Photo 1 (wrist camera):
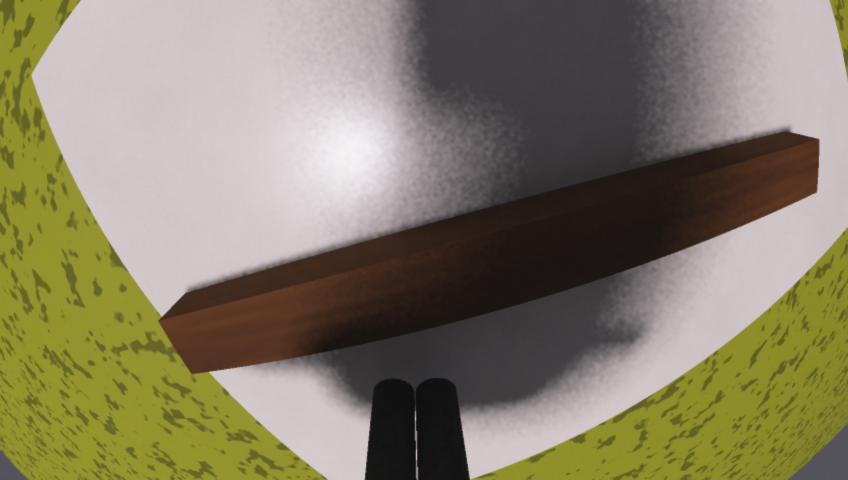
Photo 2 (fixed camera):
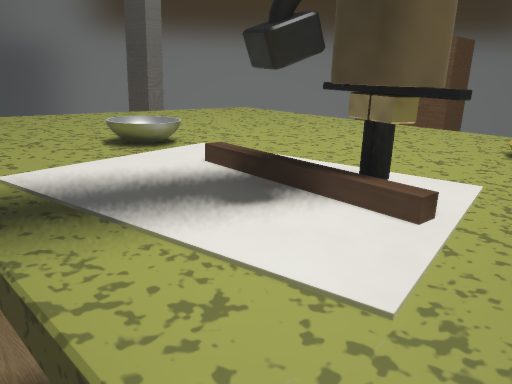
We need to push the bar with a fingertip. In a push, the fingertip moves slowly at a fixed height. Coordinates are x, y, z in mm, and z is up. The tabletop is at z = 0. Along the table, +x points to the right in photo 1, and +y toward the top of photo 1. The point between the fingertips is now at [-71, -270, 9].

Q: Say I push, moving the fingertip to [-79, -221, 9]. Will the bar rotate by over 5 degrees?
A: Yes

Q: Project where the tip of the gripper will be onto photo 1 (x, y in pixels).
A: [378, 237]

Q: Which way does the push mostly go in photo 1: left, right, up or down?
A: up

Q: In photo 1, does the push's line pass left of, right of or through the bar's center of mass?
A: Left of it
